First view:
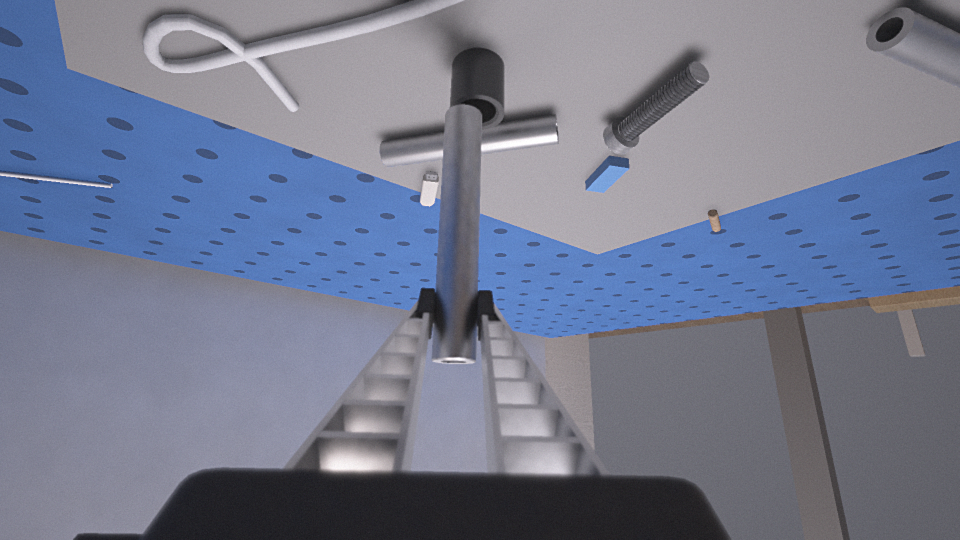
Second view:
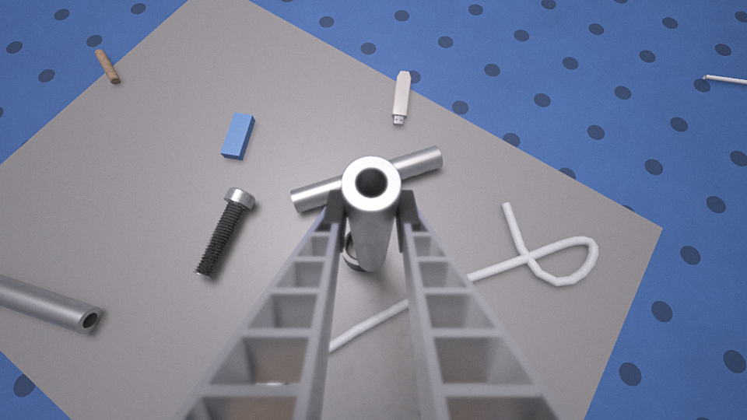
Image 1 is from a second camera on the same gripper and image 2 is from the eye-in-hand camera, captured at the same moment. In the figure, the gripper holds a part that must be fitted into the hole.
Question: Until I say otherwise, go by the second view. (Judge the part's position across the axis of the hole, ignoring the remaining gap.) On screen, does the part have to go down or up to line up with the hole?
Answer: Up
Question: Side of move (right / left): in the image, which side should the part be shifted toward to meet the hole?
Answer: Left
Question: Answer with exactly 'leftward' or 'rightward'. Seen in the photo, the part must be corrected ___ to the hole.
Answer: leftward
